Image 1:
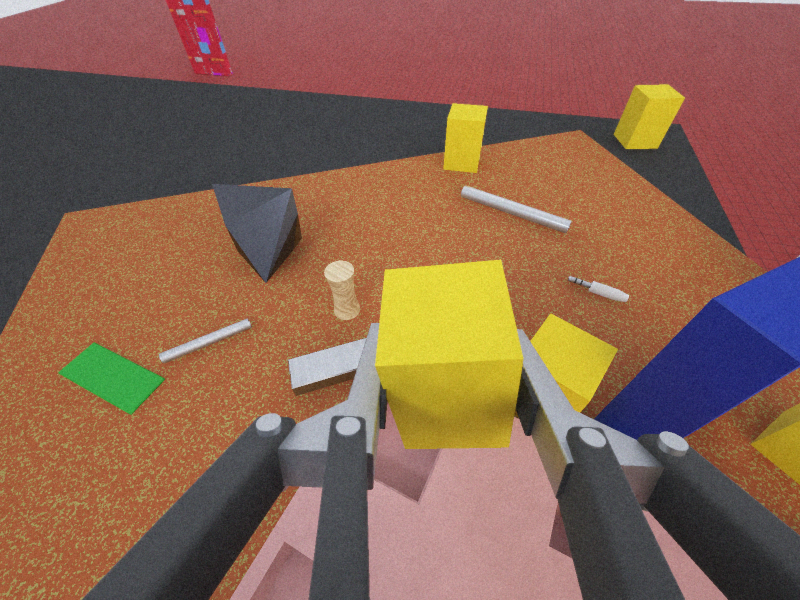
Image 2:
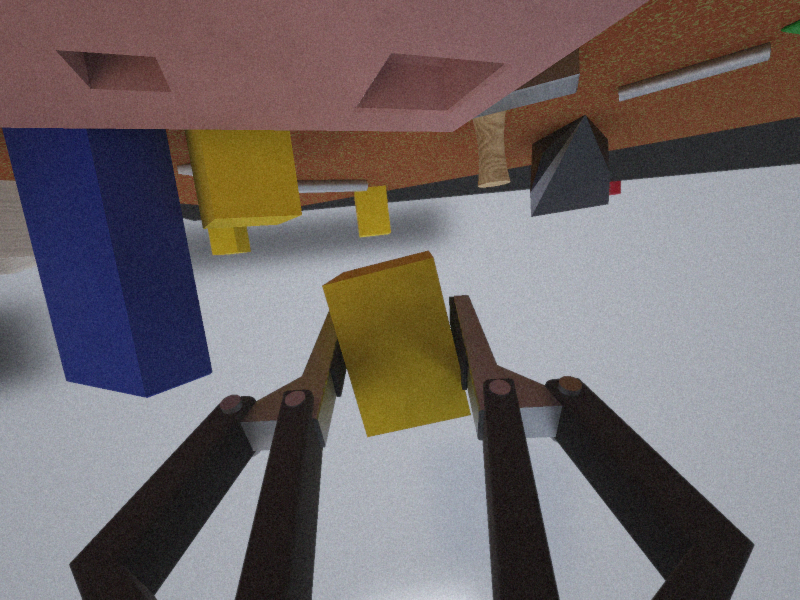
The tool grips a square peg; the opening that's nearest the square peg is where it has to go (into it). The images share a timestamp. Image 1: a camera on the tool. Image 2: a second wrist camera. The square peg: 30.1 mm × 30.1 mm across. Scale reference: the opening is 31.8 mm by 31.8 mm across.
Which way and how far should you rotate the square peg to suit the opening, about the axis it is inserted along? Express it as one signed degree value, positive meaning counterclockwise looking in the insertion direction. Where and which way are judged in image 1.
-24.6°
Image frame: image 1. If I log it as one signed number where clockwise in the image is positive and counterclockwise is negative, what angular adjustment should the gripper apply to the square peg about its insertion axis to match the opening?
24.6°
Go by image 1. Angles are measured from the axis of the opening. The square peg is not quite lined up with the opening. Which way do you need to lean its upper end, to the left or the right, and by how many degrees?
To the right, 8.0°
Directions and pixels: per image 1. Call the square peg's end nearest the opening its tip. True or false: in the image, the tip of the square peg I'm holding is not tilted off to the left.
True
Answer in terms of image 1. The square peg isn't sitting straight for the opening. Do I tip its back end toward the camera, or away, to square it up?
Toward
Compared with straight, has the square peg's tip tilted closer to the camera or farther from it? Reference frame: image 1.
Closer to the camera.
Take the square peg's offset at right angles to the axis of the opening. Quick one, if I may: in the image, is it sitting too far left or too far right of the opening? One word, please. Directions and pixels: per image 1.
right
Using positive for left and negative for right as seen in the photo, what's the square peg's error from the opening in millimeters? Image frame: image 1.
-18 mm
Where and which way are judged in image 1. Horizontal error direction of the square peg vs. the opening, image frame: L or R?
R
